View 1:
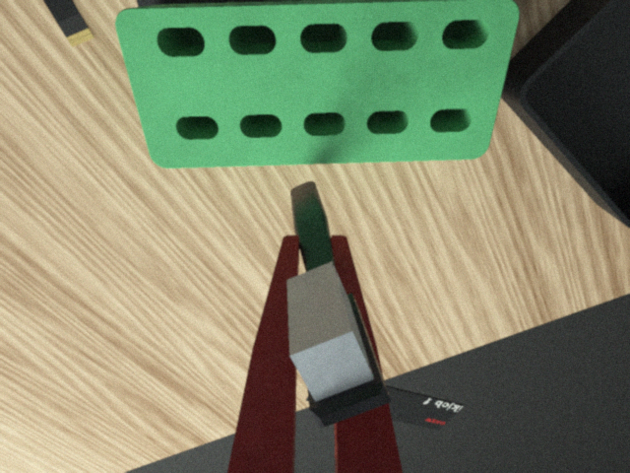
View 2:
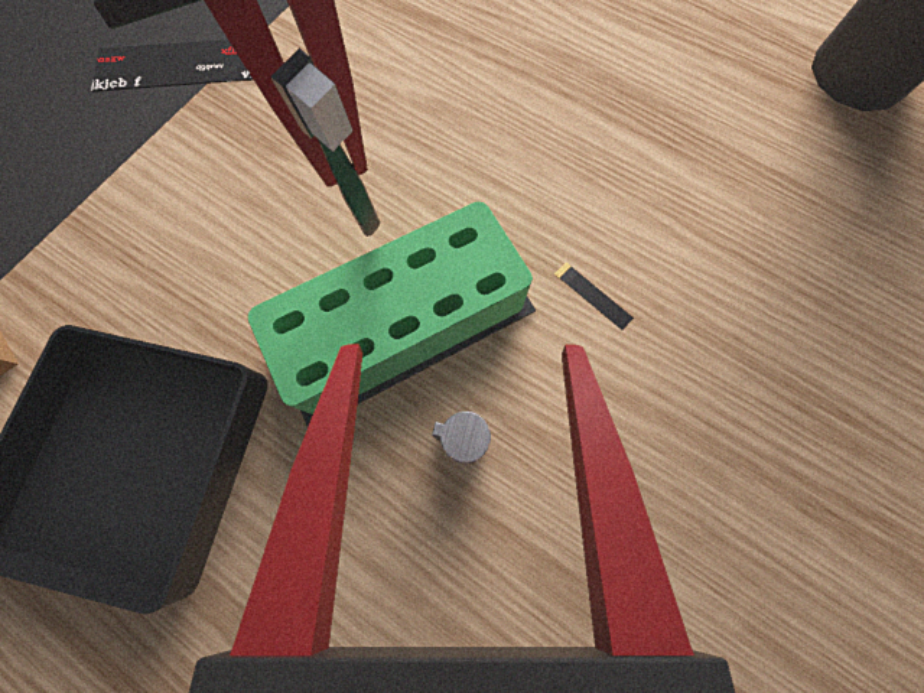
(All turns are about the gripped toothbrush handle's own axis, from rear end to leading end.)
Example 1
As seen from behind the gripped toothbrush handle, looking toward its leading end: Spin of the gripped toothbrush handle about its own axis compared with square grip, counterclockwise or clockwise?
counterclockwise
